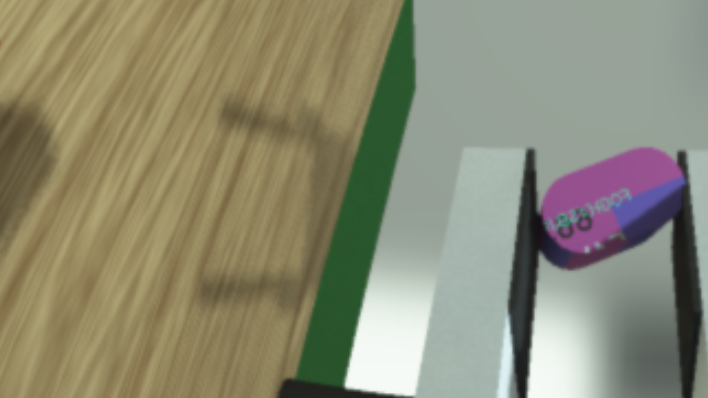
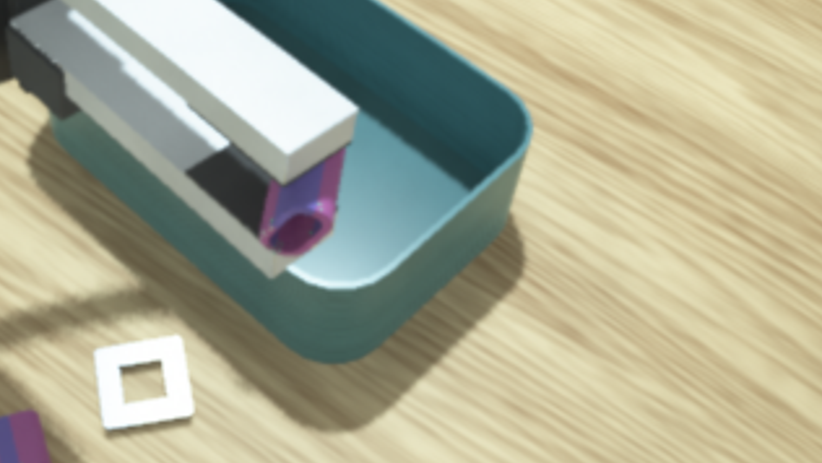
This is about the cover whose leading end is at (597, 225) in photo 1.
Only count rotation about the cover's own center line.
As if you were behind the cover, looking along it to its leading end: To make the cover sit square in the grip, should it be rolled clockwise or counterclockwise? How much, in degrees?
24° clockwise
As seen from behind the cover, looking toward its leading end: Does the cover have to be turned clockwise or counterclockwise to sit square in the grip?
clockwise
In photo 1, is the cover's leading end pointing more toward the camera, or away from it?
away
